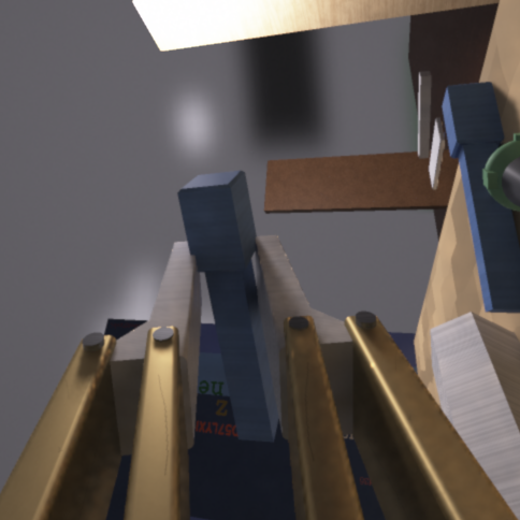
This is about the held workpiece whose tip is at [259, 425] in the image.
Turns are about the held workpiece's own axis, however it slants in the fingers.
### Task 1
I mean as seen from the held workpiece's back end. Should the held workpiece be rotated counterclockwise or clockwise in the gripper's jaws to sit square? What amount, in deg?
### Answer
Counterclockwise, 18°

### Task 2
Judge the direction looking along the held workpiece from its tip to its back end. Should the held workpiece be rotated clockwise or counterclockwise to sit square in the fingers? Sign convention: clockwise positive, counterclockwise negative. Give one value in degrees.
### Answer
18
